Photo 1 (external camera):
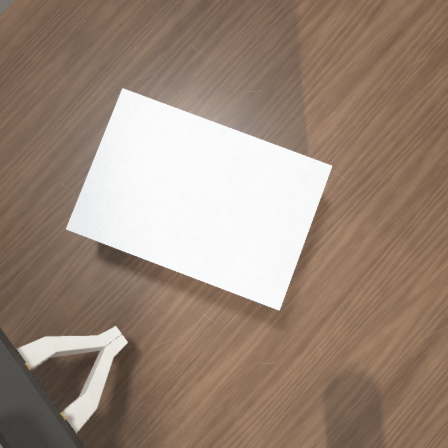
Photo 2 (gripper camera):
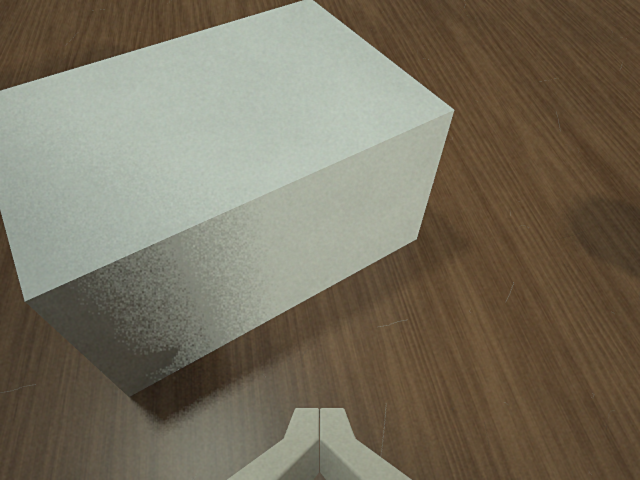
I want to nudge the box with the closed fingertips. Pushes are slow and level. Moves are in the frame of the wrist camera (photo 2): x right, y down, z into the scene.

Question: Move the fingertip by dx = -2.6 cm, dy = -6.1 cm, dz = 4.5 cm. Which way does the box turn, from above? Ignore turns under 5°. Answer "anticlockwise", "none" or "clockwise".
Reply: none

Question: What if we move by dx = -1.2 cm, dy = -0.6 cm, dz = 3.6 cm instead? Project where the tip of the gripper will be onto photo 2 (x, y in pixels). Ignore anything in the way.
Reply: [286, 366]

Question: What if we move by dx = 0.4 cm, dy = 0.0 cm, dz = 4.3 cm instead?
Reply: [329, 377]

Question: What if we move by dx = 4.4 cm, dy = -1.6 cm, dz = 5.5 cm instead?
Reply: [427, 329]

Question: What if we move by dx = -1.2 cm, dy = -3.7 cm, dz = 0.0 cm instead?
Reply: [278, 294]

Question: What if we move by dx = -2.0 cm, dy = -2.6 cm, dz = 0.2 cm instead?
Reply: [248, 331]
